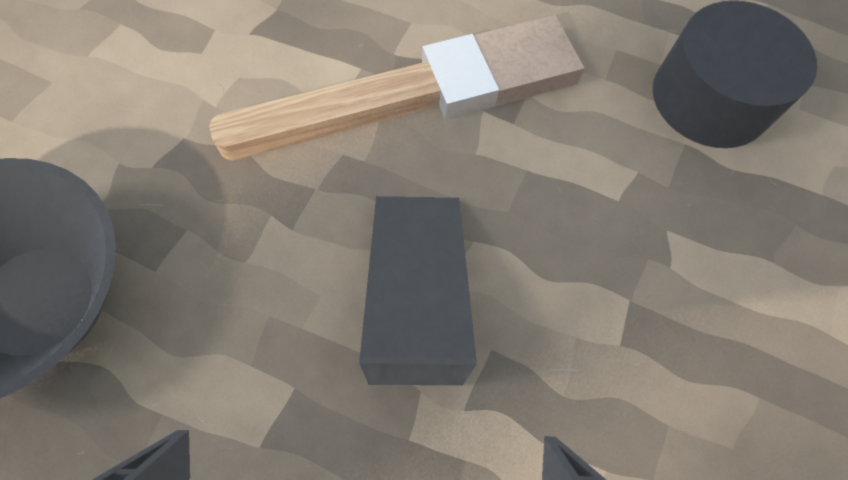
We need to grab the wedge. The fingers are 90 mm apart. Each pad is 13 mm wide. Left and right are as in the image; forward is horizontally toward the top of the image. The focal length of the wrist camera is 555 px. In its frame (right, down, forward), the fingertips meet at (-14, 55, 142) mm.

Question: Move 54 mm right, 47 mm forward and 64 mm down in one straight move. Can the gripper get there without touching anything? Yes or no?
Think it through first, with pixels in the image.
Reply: Path of the gripper's tip: (367, 456) to (518, 333)
Height above the table: 73 mm to 9 mm
After 71 mm, a finger hits the wedge at (365, 336).
Answer: No

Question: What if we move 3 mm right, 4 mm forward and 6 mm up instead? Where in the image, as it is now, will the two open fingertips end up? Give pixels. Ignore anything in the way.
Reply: (195, 435) and (558, 442)

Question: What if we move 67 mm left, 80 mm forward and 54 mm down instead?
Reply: (101, 240) and (329, 245)

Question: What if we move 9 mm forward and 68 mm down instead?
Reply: (259, 432) and (499, 436)
